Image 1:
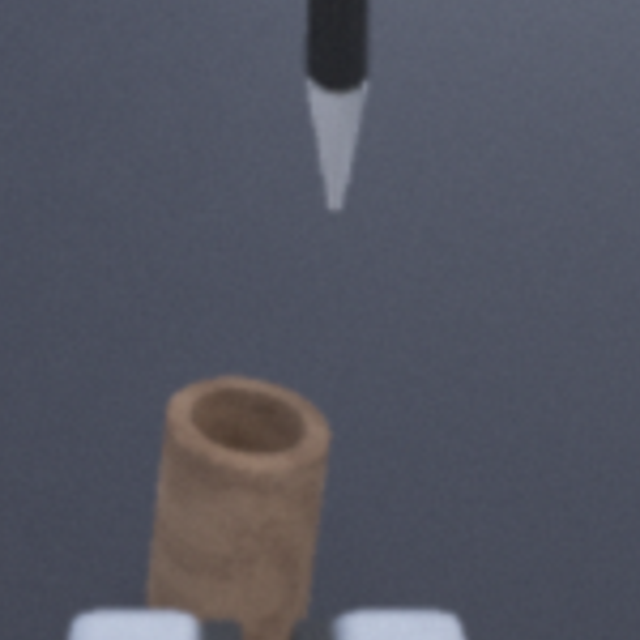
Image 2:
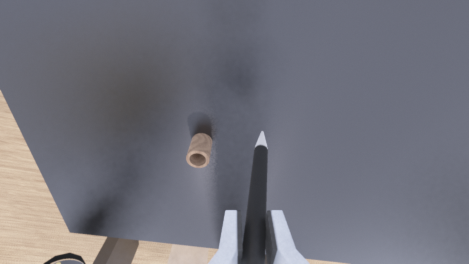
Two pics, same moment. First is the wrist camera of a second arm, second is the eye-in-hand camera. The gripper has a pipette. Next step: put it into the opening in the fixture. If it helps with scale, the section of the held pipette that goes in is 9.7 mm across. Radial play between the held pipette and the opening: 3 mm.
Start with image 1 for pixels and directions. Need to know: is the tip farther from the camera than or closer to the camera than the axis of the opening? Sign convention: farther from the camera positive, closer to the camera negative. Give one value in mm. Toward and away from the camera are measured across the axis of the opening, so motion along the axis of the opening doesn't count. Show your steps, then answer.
Image 1: tip at x=335, y=206, opening at x=248, y=420
Image 2: tip at x=262, y=132, opening at x=197, y=159
Let g be the gap along the axis, d the offset away from image 1's camera, and s the offset to the right in image 1
s ≈ 8.7 mm
In image 1 it looks 35.2 mm out along the axis: 0.85 g + 0.52 d - 0.01 s = 35.2
In image 2 it looks -33.1 mm out along the axis: 0.69 g - 0.58 d + 0.44 s = -33.1
Solving: g = 1.5 mm, d = 65.4 mm
Answer: +65.4
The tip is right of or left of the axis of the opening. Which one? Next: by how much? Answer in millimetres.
8.7 mm right
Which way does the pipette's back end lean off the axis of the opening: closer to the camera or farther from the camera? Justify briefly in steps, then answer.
If it were straight, the pipette would be seen about 65° from end-on
It's seen about 58° from end-on
Its back end leans 65 - 58 = 7° closer to the camera, so its tip points farther from the camera
Answer: closer
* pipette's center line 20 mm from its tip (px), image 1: x=336, y=99
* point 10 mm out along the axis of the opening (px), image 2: x=195, y=167
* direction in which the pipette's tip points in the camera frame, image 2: [0.16, -0.54, 0.82]
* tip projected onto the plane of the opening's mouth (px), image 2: x=262, y=130
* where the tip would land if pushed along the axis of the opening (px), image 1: x=334, y=215
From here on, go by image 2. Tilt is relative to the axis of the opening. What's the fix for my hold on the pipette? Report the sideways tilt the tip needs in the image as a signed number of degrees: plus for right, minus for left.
-9°
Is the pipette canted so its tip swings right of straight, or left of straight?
Right
